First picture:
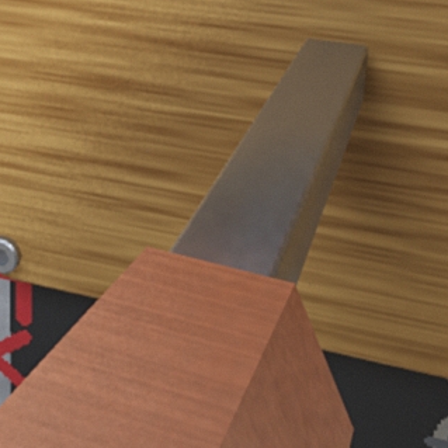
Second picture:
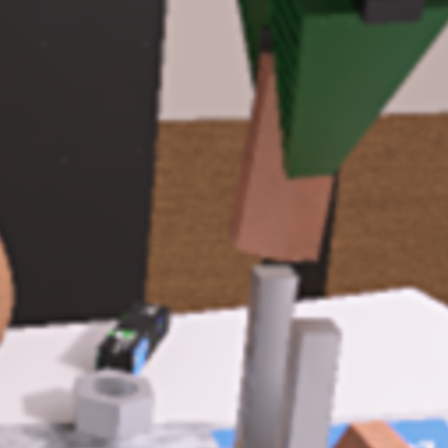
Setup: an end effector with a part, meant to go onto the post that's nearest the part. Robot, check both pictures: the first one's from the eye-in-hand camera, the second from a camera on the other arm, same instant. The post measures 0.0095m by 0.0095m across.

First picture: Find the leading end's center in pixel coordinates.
(202, 382)
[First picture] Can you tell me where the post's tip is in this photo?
(211, 320)
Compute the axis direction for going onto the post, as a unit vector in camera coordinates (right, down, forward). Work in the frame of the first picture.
[0.39, -0.22, 0.89]
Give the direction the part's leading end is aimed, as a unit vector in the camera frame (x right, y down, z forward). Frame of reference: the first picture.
[0.39, -0.12, 0.91]
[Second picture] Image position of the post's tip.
(274, 271)
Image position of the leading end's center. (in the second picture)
(271, 247)
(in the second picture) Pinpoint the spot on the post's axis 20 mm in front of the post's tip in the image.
(282, 194)
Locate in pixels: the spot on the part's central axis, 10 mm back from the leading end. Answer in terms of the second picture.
(279, 208)
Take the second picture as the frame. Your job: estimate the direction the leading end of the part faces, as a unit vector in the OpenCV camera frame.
[-0.17, 0.98, 0.10]
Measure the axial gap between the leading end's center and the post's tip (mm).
6.7 mm
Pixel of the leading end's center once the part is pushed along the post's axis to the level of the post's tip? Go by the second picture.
(268, 273)
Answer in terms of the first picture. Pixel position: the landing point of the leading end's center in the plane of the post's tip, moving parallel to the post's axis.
(221, 341)
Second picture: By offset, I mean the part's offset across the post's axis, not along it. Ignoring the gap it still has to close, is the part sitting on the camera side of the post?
Yes
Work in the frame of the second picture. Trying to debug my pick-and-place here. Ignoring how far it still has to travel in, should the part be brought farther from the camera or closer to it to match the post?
Farther
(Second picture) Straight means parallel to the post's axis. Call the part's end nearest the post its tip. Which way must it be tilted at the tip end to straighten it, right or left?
right
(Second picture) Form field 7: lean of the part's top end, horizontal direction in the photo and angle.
Right, 5.5°
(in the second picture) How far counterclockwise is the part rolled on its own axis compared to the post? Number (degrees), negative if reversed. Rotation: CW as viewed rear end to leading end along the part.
-2.4
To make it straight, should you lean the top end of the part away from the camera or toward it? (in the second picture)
toward
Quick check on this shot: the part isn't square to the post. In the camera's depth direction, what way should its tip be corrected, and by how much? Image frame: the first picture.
Toward the camera, 5.5°
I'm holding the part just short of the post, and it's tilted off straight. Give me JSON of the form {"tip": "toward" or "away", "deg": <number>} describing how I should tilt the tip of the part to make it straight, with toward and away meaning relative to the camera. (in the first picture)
{"tip": "toward", "deg": 5.5}
